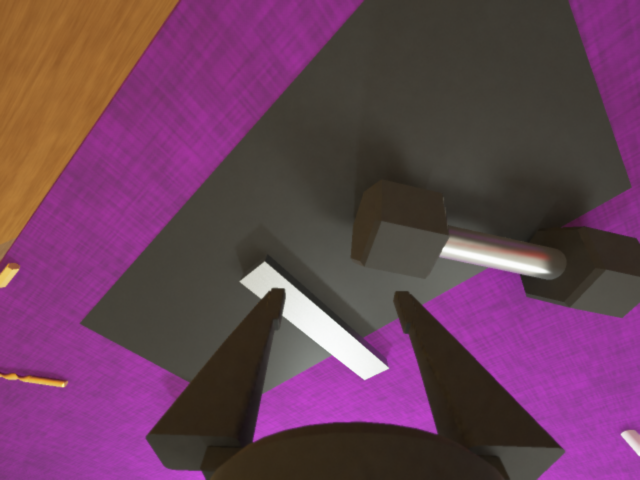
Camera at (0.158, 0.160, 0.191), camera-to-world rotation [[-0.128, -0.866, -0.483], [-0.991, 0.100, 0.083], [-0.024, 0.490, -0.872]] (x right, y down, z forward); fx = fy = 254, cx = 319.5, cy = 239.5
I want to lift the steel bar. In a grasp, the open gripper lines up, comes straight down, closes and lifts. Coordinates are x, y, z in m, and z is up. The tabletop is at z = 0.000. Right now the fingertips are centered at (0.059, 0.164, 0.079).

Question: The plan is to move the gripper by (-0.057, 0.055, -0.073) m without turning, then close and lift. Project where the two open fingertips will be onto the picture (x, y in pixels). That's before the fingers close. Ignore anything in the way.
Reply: (251, 292) and (316, 293)

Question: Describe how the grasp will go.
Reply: It swings in the fingers, since they grip too far from its center of mass.

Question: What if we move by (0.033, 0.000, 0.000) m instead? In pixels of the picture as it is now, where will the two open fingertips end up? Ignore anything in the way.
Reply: (273, 244) and (394, 246)

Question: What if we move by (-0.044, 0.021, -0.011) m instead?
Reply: (270, 333) and (358, 336)

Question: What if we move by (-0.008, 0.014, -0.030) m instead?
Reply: (274, 274) and (363, 276)

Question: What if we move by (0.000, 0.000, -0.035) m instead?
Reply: (292, 259) and (382, 261)

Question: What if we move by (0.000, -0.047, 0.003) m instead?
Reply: (367, 289) and (480, 292)

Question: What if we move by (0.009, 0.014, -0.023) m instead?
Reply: (266, 260) and (362, 262)

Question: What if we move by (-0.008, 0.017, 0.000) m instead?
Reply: (260, 306) and (364, 309)
